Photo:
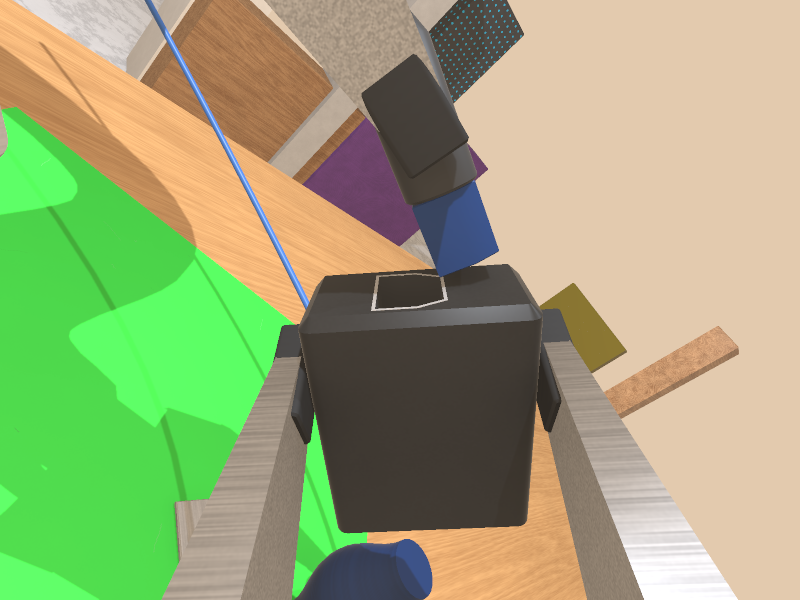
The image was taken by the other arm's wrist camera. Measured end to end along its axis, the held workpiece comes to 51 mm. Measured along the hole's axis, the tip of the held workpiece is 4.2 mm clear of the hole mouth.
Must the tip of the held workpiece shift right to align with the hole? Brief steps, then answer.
Tip at x=466, y=256, hole at x=409, y=289
Gap along the axis ≈ 4.2 mm
Pushed straight in, it lands at x=466, y=272
Its miss has a component of 57.3 px right
Scale that way ≈ 4.36 px/mm
Offset = 57.3 / 4.36 = 13.1 mm
So: No
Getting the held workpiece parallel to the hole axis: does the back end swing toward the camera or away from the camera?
Toward
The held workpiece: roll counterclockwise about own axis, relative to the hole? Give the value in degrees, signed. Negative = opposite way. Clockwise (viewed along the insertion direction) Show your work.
Across its tip, its midline runs from x=437, y=267 to x=494, y=245
Matched to the hole, that would run from x=437, y=267 to x=494, y=245
So it's rolled about 0°
So: 0
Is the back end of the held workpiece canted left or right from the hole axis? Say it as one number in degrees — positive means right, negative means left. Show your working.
Tip at x=466, y=256
20 mm back along its center line: x=435, y=174
If it were straight, that would be at x=465, y=168
The difference has a component of 29.9 px left
At about 4.66 px/mm, that's 29.9 / 4.66 = 6.4 mm
Its back end leans asin(6.4 / 20) = 19° that way, so its tip points right
So: -19
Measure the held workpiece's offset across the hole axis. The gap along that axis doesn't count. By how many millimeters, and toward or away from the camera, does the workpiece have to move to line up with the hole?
8.4 mm toward the camera.
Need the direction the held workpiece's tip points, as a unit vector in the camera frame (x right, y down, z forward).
[0.38, 0.87, 0.32]
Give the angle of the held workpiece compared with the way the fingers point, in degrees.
12°
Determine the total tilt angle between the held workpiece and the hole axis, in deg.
19°
